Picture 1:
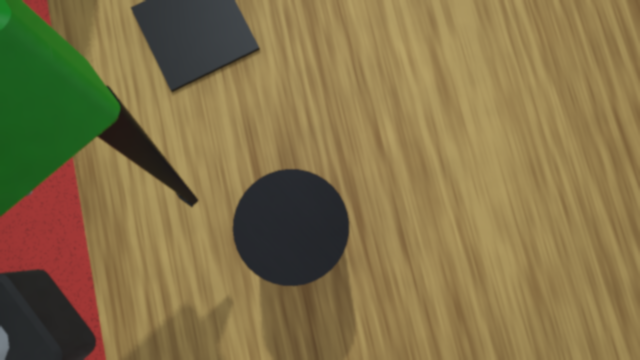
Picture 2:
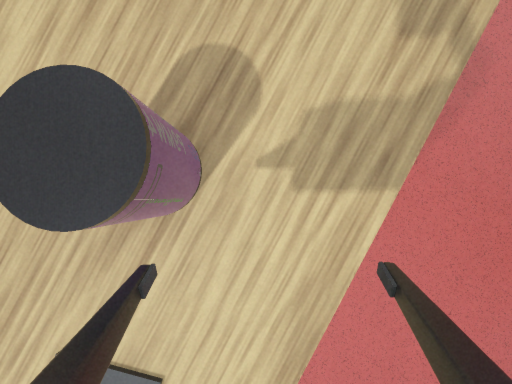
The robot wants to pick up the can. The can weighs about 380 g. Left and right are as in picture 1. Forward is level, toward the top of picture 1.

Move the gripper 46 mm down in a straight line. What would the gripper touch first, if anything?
Nothing
